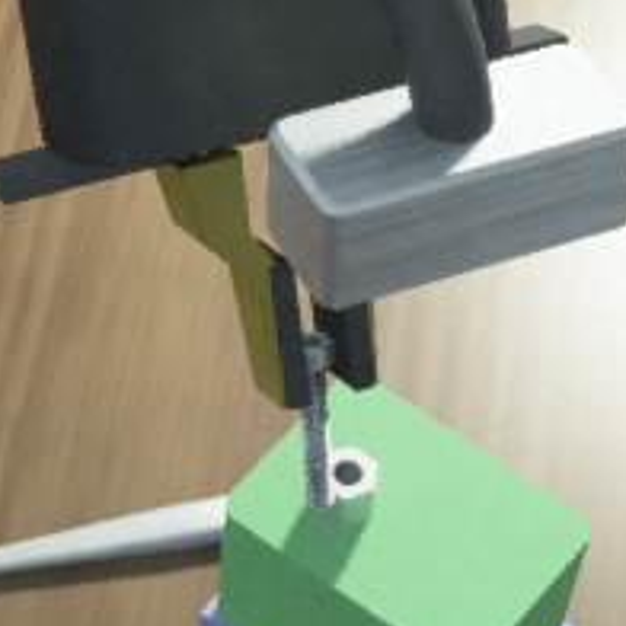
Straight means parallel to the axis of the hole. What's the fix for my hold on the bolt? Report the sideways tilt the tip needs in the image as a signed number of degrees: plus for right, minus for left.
-9.7°
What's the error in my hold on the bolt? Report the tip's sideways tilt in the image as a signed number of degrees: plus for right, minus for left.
9.7°
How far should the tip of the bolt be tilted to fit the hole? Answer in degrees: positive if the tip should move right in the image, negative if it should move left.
-9.7°
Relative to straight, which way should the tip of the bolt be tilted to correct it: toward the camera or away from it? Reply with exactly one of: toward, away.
away
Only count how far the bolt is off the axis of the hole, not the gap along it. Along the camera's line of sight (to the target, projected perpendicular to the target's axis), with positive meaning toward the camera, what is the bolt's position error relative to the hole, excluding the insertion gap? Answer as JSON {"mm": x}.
{"mm": 9.6}
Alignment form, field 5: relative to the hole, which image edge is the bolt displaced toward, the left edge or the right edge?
Left edge
